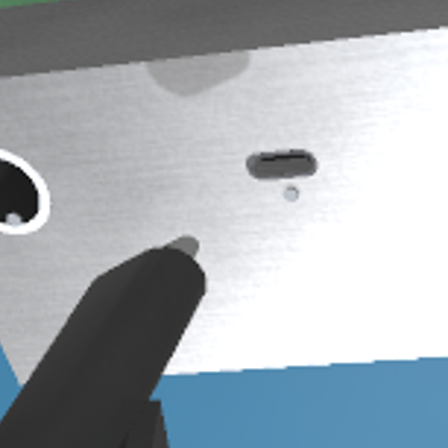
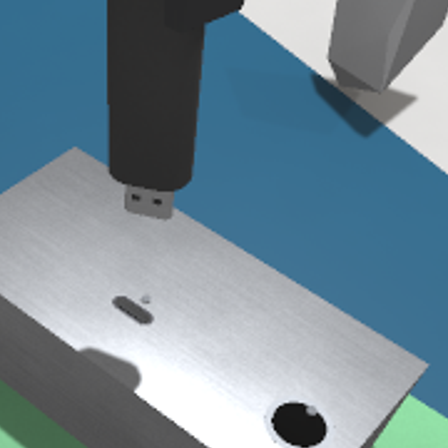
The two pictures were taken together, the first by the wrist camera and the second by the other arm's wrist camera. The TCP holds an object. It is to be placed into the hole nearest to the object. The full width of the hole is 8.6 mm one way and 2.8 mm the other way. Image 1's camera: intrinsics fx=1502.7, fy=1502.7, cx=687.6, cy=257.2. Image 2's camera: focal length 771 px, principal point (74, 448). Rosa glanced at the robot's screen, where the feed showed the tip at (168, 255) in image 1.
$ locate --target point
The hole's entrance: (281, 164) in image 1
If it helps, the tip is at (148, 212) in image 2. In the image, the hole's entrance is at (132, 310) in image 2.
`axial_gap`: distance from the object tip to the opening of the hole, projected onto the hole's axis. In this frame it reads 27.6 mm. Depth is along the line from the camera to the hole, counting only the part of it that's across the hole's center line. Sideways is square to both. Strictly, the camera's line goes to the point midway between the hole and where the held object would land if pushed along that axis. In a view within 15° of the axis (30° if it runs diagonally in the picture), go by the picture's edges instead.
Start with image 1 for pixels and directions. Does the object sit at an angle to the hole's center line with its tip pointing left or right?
left
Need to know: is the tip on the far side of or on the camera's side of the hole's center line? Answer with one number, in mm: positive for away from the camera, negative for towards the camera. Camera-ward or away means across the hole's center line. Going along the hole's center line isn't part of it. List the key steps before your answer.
Image 1: tip at (168, 255), hole at (281, 164)
Image 2: tip at (148, 212), hole at (132, 310)
Let g be the gap along the axis, d the offset away from image 1's camera, and s the offset to the right in image 1
s ≈ -3.8 mm
In image 1 it looks 15.4 mm out along the axis: 0.58 g + 0.81 d + 0.01 s = 15.4
In image 2 it looks -0.3 mm across the axis (right is positive): 0.99 d - 0.14 s = -0.3
Solving: g = 27.8 mm, d = -0.8 mm
Answer: -0.8
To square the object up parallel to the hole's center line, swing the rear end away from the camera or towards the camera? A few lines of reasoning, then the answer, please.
If it were straight, the object would be seen about 41° from end-on
It's seen about 35° from end-on
Its rear end leans 41 - 35 = 6° towards the camera, so its tip points away from the camera
Answer: away
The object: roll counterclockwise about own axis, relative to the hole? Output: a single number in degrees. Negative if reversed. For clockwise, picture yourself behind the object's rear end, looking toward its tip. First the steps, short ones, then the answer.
Across its tip, its midline runs from (160, 246) to (175, 263)
Matched to the hole, that would run from (164, 245) to (171, 264)
So it's rolled about 20° counterclockwise
Answer: +20
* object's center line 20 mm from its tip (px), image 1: (108, 355)
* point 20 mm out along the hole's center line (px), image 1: (219, 245)
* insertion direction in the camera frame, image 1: [0.13, -0.52, 0.85]
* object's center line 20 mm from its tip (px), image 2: (152, 97)
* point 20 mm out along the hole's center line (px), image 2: (146, 233)
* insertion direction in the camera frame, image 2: [-0.06, 0.54, 0.84]
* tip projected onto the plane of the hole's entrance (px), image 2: (128, 324)
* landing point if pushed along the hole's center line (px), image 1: (260, 142)
